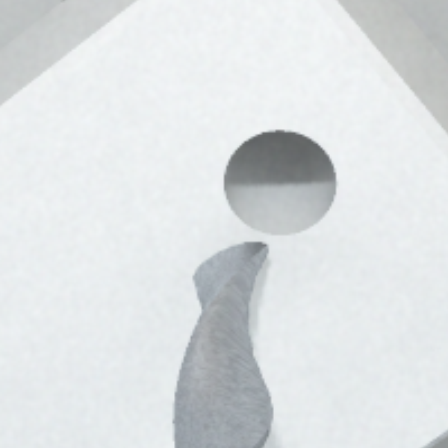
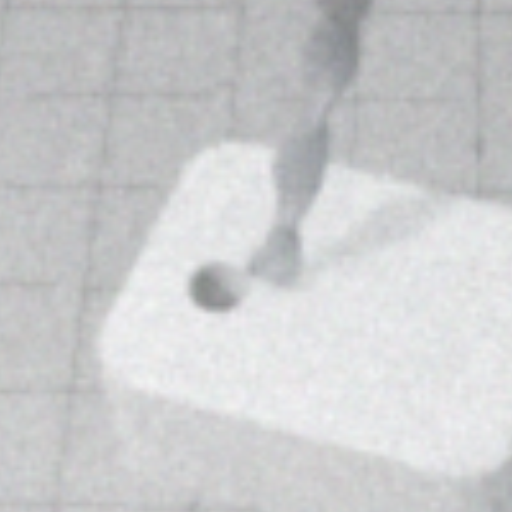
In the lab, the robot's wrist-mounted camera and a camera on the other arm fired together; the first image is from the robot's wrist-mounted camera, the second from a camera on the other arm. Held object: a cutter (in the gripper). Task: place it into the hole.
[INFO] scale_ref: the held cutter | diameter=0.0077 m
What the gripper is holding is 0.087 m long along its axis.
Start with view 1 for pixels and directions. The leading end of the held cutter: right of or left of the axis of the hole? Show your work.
Leading end at [230, 264], hole at [280, 183]
Gap along the axis ≈ 2.0 mm
Pushed straight in, it lands at [231, 252]
Its miss has a component of 43.2 px left
Scale that way ≈ 11.64 px/mm
Offset = 43.2 / 11.64 = 3.7 mm
So: Left

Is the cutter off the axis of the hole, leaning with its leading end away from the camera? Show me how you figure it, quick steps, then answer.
Leading end at [230, 264]
10 mm back along its center line: [226, 357]
If it were straight, that would be at [224, 327]
The difference has a component of 32.8 px away from the camera
At about 11.52 px/mm, that's 32.8 / 11.52 = 2.8 mm
Its tail end leans asin(2.8 / 10) = 16° that way, so its leading end points toward the camera
So: No

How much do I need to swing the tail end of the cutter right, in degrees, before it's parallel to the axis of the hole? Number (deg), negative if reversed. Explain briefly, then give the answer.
Leading end at [230, 264]
10 mm back along its center line: [226, 357]
If it were straight, that would be at [224, 327]
The difference has a component of 3.8 px right
At about 12.67 px/mm, that's 3.8 / 12.67 = 0.3 mm
Its tail end leans asin(0.3 / 10) = 2° that way, so its leading end points left
So: -2

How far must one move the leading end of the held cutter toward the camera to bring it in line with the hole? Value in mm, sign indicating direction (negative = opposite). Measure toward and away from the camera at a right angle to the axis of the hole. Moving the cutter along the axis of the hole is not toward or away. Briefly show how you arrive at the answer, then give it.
View 1: leading end at [230, 264], hole at [280, 183]
View 2: leading end at [270, 278], hole at [218, 286]
Let g be the gap along the axis, d the offset away from view 1's camera, and s the offset to the right in view 1
s ≈ -3.7 mm
In view 1 it looks 6.8 mm out along the axis: 0.43 g + 0.9 d + 0.03 s = 6.8
In view 2 it looks 0.4 mm out along the axis: 0.63 g + 0.27 d + 0.73 s = 0.4
Solving: g = 2.1 mm, d = 6.7 mm
So: +6.7
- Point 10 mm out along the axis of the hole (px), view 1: [277, 239]
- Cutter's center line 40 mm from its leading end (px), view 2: [328, 55]
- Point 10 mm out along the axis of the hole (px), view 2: [213, 242]
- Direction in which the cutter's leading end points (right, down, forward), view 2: [-0.20, 0.66, 0.72]
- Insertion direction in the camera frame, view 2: [0.04, 0.55, 0.83]
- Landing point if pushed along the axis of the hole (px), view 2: [271, 286]

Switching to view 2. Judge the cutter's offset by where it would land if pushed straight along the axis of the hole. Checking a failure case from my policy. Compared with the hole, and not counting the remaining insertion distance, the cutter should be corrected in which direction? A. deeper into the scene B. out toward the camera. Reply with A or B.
A

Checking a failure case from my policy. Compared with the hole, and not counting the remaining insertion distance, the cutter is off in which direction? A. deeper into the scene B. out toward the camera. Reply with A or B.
B
